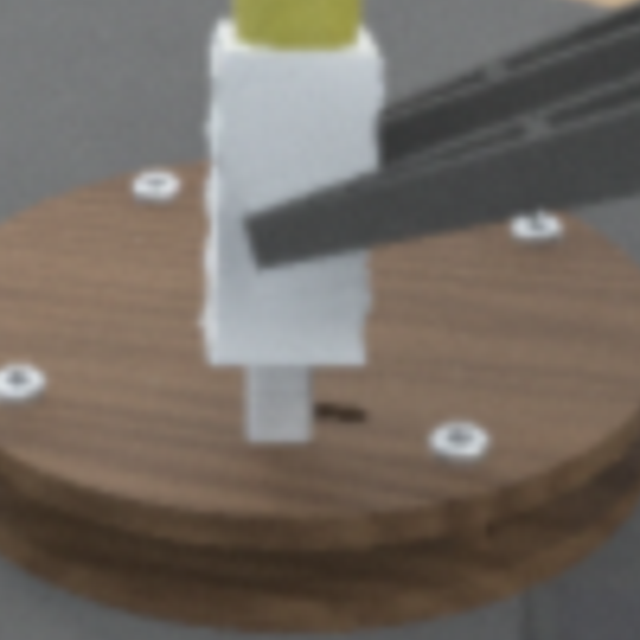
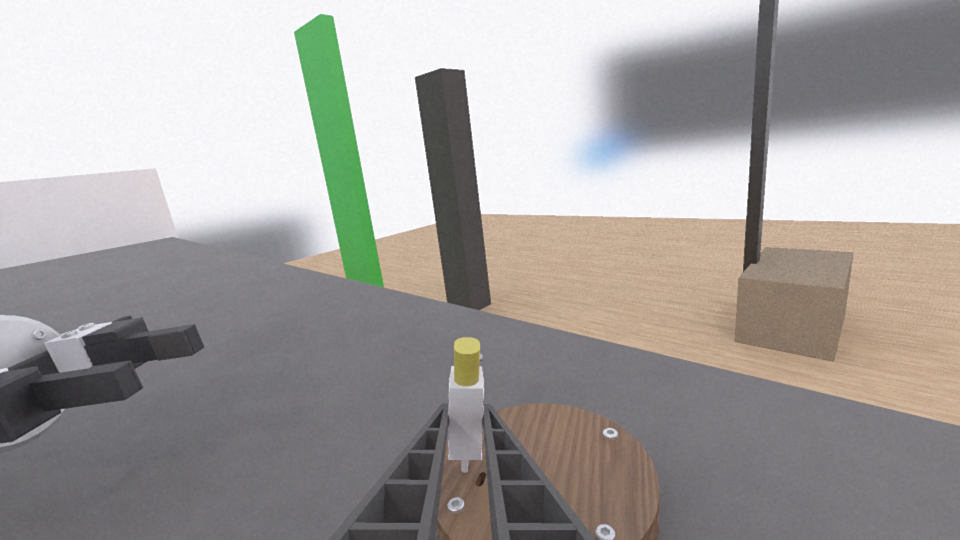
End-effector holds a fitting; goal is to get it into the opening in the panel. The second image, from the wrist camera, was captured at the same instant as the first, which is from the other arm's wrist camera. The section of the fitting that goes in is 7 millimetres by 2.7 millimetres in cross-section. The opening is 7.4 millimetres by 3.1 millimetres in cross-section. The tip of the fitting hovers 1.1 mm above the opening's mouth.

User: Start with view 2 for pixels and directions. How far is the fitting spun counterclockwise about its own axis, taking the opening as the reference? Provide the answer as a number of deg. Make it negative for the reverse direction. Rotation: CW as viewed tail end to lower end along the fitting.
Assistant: 20
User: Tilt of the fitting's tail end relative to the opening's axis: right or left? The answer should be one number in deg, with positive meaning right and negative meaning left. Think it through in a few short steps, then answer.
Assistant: Lower end at [464, 466]
50 mm back along its center line: [466, 358]
If it were straight, that would be at [448, 355]
The difference has a component of 18.1 px right
At about 2.72 px/mm, that's 18.1 / 2.72 = 6.7 mm
Its tail end leans asin(6.7 / 50) = 8° that way, so its lower end points left
Final answer: 8
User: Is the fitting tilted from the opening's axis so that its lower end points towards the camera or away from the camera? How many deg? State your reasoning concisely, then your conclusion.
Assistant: Lower end at [464, 466]
50 mm back along its center line: [466, 358]
If it were straight, that would be at [448, 355]
The difference has a component of 4.3 px towards the camera
At about 1.26 px/mm, that's 4.3 / 1.26 = 3.4 mm
Its tail end leans asin(3.4 / 50) = 4° that way, so its lower end points away from the camera
Final answer: Away, 4°
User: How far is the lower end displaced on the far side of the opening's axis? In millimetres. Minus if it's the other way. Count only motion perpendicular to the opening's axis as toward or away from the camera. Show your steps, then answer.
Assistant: View 2: lower end at [464, 466], opening at [481, 479]
View 1: lower end at [278, 437], opening at [334, 412]
Let g be the gap along the axis, d the offset away from view 2's camera, and s the offset to the right in view 2
s ≈ -5.7 mm
In view 2 it looks 5.6 mm out along the axis: 0.74 g + 0.67 d + 0.01 s = 5.6
In view 1 it looks -5.8 mm across the axis (right is positive): -0.97 d - 0.23 s = -5.8
Solving: g = 1.0 mm, d = 7.3 mm
Final answer: 7.3
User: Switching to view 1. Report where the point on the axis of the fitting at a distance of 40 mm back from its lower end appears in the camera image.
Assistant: [295, 59]
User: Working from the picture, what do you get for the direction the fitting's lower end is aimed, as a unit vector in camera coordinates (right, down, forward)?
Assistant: [-0.04, 0.90, 0.43]
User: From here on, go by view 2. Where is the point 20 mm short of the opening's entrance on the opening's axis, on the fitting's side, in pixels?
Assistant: [475, 435]
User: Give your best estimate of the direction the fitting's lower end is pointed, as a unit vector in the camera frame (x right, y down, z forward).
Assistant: [-0.03, 0.95, 0.32]
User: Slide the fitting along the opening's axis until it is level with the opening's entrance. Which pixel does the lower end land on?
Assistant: [465, 468]
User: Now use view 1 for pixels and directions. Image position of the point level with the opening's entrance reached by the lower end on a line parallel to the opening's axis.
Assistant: [278, 446]
